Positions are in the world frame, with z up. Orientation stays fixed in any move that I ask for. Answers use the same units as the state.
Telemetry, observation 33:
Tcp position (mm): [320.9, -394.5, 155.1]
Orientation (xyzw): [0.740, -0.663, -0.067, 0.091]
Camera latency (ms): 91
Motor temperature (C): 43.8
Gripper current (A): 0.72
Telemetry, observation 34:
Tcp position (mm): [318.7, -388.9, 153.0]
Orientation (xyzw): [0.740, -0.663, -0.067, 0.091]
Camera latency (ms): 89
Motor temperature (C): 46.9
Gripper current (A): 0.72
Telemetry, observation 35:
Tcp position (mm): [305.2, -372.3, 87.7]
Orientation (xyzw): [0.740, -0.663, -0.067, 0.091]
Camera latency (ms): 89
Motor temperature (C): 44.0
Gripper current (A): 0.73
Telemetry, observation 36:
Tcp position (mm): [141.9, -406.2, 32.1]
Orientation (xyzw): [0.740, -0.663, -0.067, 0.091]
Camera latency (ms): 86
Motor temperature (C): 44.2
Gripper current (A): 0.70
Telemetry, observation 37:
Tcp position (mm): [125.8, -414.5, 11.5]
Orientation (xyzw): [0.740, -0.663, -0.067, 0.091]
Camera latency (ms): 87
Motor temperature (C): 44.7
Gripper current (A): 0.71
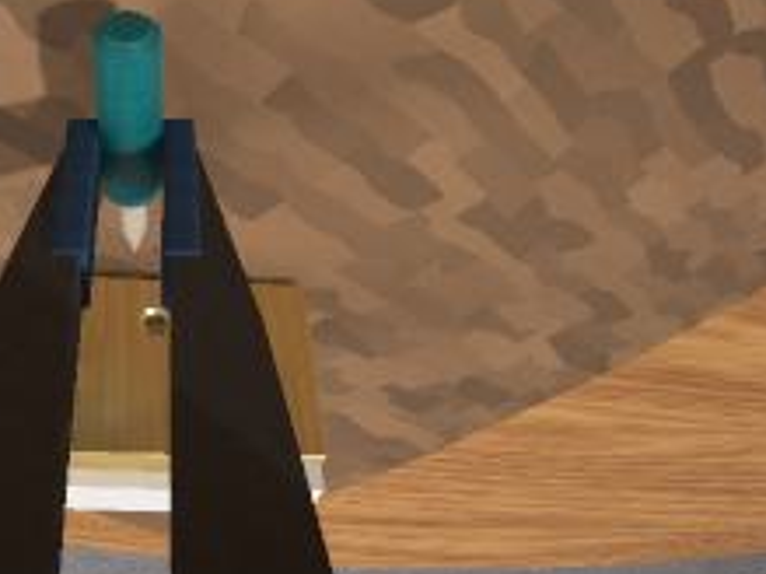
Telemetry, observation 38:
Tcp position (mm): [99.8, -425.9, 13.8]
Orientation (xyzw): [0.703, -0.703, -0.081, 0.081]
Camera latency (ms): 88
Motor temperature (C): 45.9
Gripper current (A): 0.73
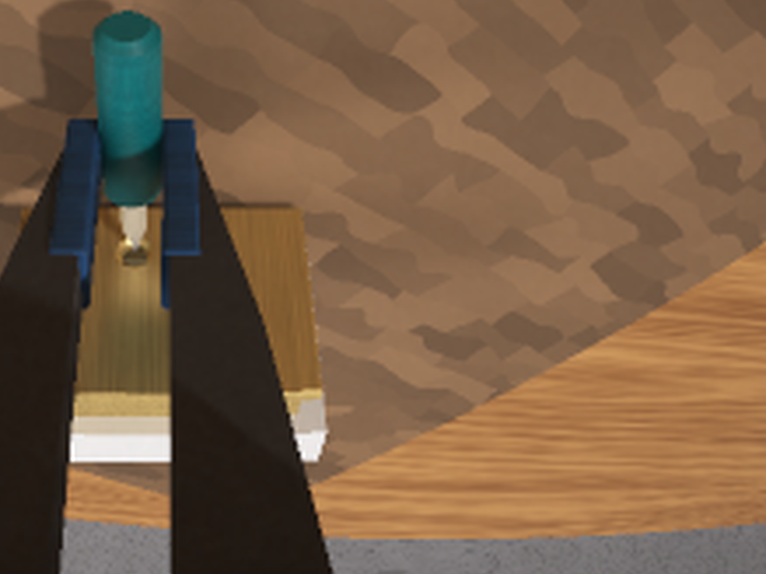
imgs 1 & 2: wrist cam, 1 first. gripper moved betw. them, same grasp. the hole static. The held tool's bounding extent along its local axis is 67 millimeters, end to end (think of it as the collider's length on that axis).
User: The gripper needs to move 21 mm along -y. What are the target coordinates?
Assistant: [99.8, -446.9, 13.8]

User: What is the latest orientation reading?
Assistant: [0.703, -0.703, -0.081, 0.081]
